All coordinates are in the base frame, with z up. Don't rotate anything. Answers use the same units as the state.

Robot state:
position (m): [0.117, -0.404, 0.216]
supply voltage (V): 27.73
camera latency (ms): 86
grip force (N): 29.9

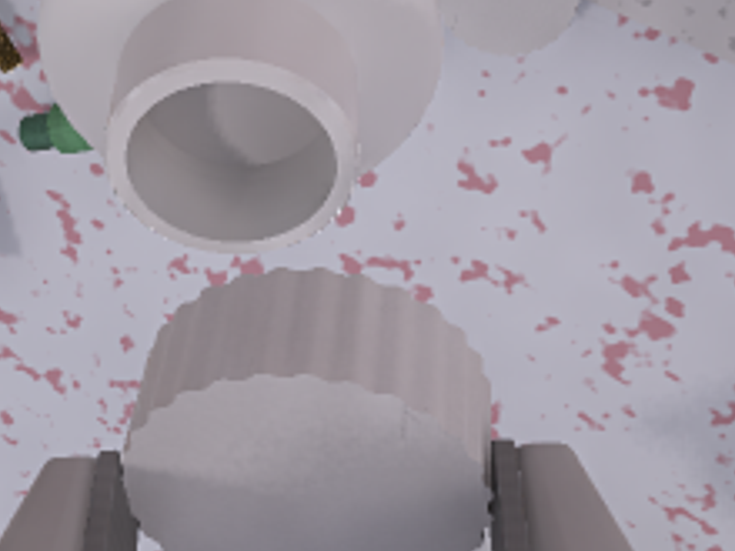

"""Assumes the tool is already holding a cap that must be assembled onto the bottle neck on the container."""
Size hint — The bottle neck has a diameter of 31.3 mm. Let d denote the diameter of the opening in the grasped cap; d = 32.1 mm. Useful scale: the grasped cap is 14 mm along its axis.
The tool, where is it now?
[0.117, -0.404, 0.216]
